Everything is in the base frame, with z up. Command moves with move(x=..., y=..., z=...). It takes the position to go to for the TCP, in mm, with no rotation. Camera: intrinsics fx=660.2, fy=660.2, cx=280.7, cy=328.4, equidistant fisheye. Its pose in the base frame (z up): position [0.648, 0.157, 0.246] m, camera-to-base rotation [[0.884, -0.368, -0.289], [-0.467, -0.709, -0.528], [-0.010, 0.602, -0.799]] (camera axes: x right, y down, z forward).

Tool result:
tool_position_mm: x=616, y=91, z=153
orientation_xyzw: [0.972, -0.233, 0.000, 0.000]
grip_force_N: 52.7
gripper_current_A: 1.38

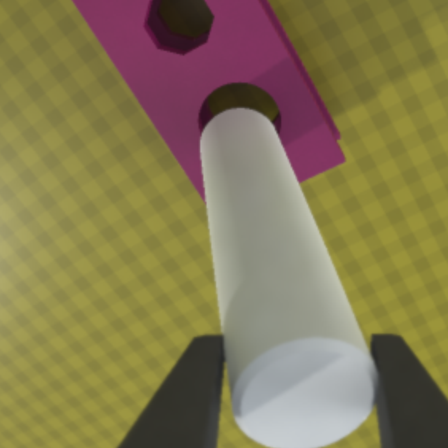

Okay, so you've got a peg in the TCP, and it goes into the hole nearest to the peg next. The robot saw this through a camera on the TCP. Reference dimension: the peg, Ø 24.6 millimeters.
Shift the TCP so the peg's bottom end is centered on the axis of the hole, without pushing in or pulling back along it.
move(x=618, y=95, z=153)

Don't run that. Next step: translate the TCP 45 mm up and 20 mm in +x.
move(x=636, y=91, z=198)
